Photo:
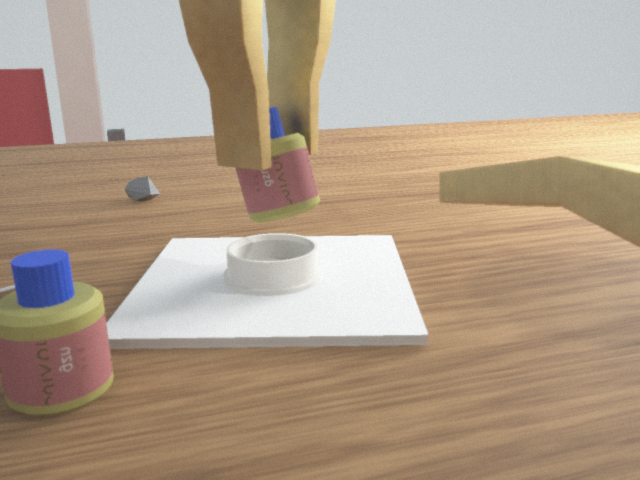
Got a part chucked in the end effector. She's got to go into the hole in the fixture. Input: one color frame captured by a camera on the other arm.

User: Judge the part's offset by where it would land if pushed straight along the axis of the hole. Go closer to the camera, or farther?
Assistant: Farther.
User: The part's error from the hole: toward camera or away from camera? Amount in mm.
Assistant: Toward camera, 4 mm.
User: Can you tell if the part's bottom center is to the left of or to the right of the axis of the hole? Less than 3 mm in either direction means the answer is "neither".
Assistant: right
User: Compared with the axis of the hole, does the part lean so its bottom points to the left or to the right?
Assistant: right
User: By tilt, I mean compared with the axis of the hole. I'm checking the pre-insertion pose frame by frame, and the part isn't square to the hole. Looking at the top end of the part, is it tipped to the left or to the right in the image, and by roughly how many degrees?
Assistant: To the left, about 13°
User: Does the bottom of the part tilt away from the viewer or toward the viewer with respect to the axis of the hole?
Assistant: toward
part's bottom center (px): (286, 214)
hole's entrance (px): (272, 246)
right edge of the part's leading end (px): (316, 206)
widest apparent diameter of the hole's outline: 76 px
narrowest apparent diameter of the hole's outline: 24 px
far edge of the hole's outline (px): (272, 235)
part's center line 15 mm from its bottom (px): (276, 178)
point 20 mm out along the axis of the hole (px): (270, 200)
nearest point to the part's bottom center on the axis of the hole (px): (270, 212)
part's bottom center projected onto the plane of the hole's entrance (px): (287, 249)
